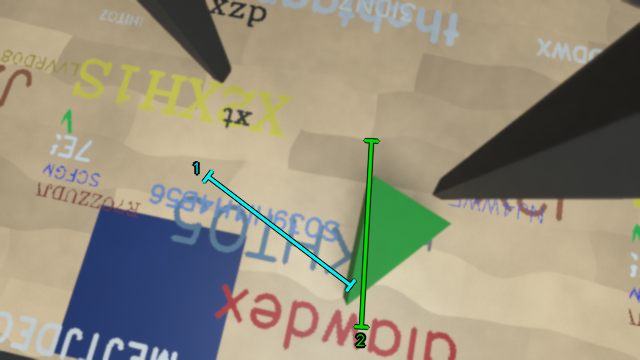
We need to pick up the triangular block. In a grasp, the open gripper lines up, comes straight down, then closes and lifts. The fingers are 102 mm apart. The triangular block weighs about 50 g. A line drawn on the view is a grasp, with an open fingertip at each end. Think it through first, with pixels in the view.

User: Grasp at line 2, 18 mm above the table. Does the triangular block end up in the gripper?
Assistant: Open fingertips: (361, 326) and (371, 140)
Way in: clear.
The fingers overlap it by 24 mm from their tips.
Width at the pads: 56 mm
Once gripped, the pads press on it about 10° from head-on.
Weight: about 50 g
Center of mass: (384, 235), 11 mm horizontally from the middle of where it's gripped
The pads can hold that.
Answer: Yes
